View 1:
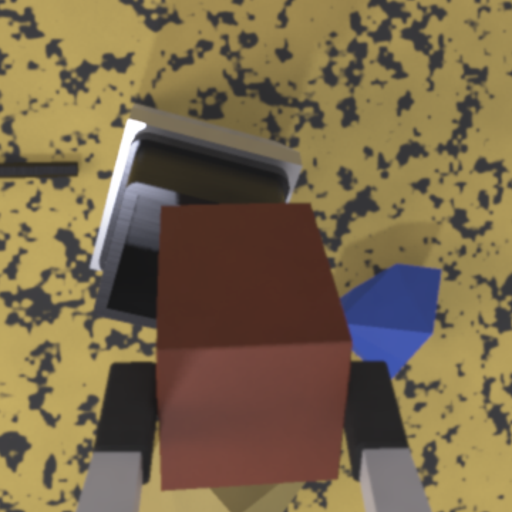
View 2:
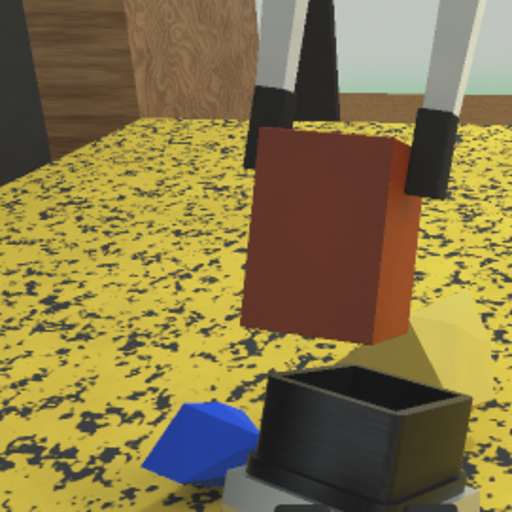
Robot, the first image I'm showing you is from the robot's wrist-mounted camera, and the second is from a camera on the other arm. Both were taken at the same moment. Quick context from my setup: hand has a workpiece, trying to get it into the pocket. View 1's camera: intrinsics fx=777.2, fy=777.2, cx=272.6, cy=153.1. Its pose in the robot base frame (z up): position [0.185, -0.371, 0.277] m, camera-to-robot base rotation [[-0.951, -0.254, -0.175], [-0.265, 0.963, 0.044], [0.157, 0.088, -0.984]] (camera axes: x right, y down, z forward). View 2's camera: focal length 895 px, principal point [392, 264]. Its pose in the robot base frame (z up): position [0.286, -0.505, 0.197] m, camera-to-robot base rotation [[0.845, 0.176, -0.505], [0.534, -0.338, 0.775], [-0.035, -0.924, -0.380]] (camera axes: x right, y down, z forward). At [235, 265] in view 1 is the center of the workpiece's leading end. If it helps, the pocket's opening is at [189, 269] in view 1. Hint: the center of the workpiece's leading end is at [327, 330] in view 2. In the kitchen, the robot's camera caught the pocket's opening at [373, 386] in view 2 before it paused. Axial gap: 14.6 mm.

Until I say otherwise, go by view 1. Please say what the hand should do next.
Swing the workpiece's back end 3.6° to the left, pivoting on its leading end. Turn it 15.6° clockwise, as seen from its back end. Shift the workpiece 12 mm to the left and 11 mm further from the camera. Then guide it straight in.
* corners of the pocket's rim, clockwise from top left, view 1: [137, 194], [275, 228], [235, 337], [106, 308]
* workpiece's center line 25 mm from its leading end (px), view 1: [242, 331]
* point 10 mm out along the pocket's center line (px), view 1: [187, 291]
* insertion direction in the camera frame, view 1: [-0.05, -0.43, 0.90]
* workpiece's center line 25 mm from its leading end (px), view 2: [337, 237]
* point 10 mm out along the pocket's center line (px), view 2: [379, 351]
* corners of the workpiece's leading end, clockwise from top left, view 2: [239, 326], [291, 317], [407, 333], [372, 346]
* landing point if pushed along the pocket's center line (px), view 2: [319, 383]
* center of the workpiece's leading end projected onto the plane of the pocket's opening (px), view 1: [234, 234]
